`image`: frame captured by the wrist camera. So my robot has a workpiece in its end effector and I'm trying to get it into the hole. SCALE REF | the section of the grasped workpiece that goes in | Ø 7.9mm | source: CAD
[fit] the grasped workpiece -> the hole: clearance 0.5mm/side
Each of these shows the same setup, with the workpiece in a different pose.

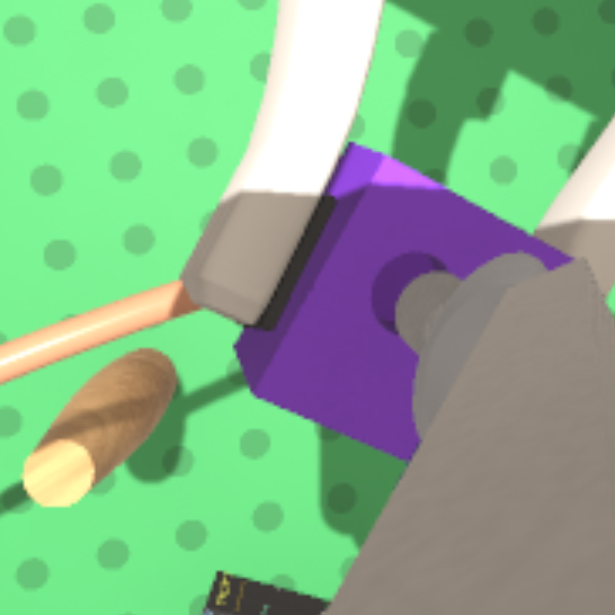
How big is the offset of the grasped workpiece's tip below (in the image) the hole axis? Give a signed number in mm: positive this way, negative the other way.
0
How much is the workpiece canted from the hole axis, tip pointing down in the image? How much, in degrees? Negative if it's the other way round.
0
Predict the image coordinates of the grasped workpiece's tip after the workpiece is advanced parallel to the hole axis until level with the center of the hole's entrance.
[413, 294]

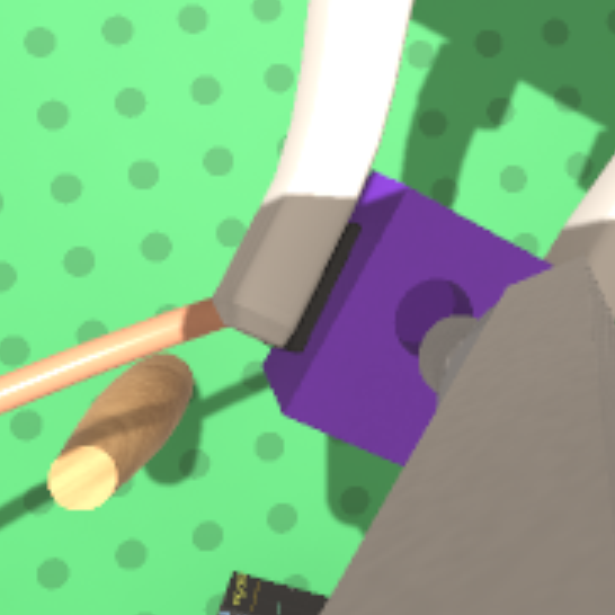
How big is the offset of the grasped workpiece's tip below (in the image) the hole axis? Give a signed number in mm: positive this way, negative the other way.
0
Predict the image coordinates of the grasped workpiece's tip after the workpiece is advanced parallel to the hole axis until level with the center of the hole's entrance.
[423, 324]

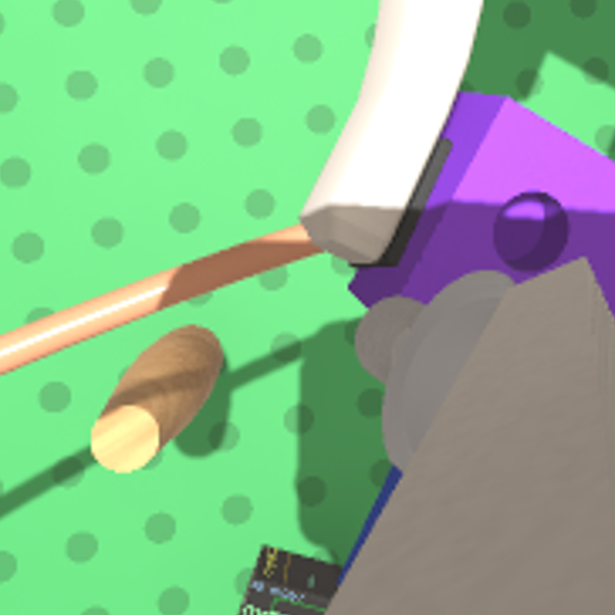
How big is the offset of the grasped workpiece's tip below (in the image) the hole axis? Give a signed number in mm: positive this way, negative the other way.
8
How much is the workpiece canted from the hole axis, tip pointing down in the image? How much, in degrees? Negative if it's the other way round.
3
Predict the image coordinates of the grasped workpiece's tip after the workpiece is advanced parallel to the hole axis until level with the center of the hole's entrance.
[375, 318]

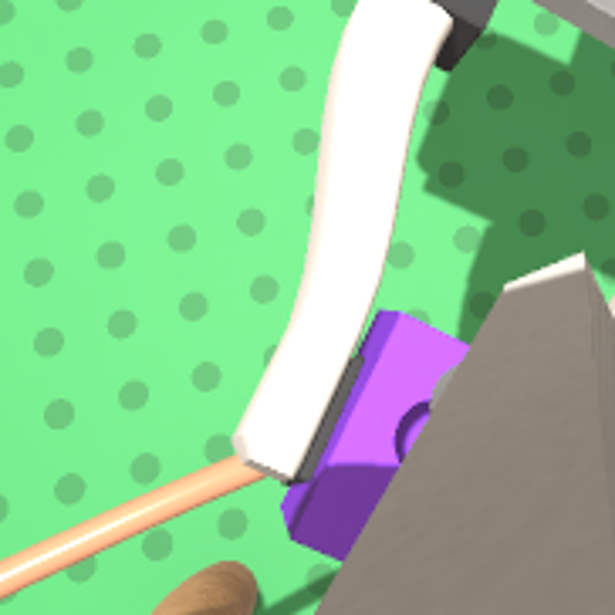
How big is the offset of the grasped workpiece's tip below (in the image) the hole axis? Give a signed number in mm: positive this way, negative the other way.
-6
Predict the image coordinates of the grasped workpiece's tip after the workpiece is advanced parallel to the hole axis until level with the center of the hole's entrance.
[429, 385]

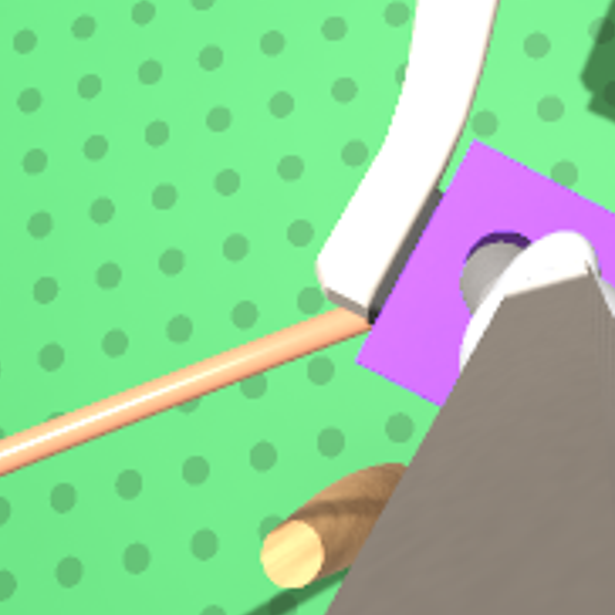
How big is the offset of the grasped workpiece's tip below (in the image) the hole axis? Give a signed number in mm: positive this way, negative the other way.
1
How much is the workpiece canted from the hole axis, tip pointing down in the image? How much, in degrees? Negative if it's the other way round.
-14
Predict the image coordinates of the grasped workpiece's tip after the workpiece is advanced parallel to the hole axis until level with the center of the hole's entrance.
[493, 278]

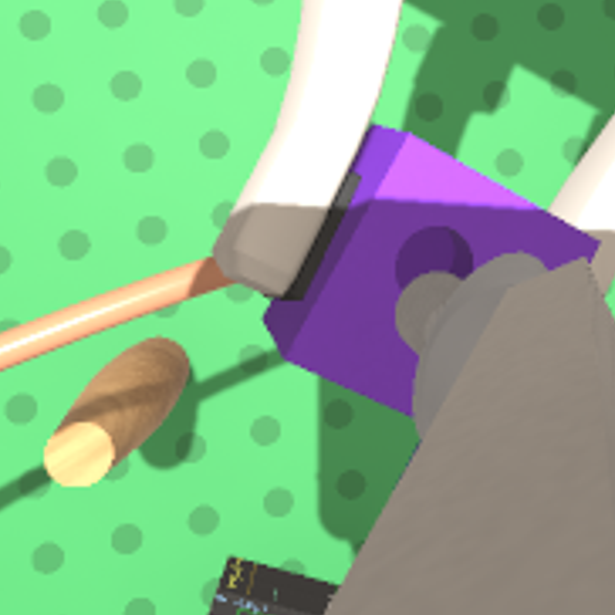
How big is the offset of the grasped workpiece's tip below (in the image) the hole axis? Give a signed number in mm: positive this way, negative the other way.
2
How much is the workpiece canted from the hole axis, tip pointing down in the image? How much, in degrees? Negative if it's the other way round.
0
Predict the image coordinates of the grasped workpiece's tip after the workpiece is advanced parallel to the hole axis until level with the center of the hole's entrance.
[401, 285]

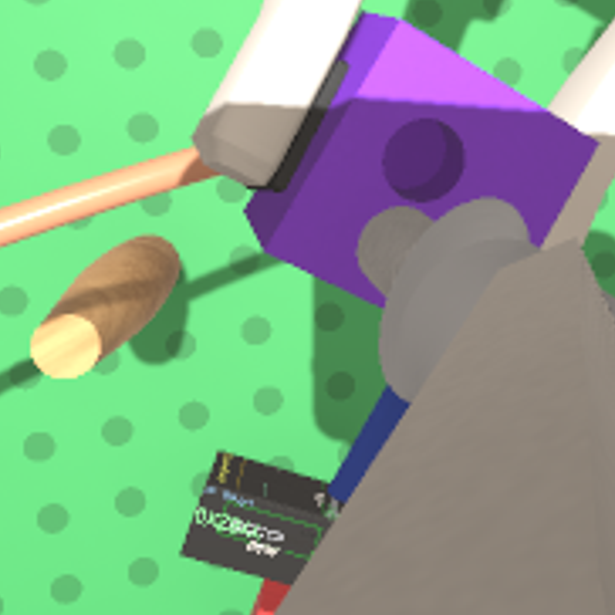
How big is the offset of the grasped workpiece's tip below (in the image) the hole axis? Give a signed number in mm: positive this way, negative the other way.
6
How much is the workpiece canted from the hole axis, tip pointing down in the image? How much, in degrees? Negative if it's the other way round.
-3
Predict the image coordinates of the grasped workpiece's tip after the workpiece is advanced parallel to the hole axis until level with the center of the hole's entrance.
[374, 222]

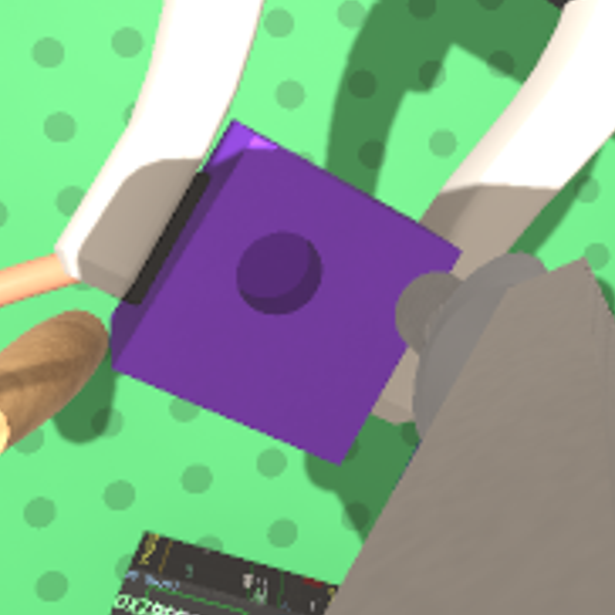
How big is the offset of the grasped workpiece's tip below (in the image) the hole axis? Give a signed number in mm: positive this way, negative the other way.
1
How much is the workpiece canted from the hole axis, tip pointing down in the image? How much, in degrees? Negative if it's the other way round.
2
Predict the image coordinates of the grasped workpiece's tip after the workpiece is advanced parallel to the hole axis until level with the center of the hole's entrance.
[392, 275]
